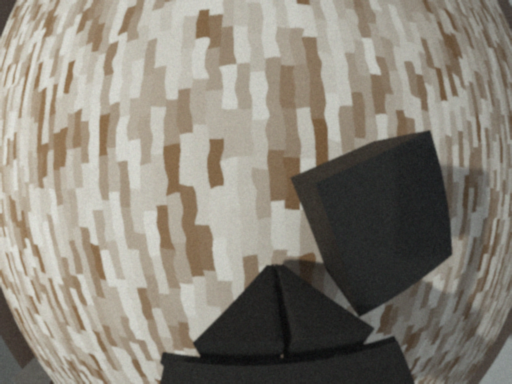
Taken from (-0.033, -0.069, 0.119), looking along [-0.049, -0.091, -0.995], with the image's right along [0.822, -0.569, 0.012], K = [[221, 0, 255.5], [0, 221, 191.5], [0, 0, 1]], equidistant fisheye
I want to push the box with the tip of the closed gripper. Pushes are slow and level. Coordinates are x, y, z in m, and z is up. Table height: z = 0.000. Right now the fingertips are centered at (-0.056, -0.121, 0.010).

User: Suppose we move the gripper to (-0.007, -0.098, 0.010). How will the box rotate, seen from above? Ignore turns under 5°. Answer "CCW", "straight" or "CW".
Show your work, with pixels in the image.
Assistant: The push goes from (274, 272) to (326, 185).
In the image, it goes mostly up.
The center of mass is at (373, 215). Projected to the push's height, it's at (360, 209).
The push's line passes left of the center of mass.
Pushing up, left of the center of mass, turns it clockwise.
Answer: CW

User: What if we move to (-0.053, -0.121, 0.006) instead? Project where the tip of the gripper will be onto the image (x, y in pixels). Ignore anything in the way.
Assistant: (278, 265)
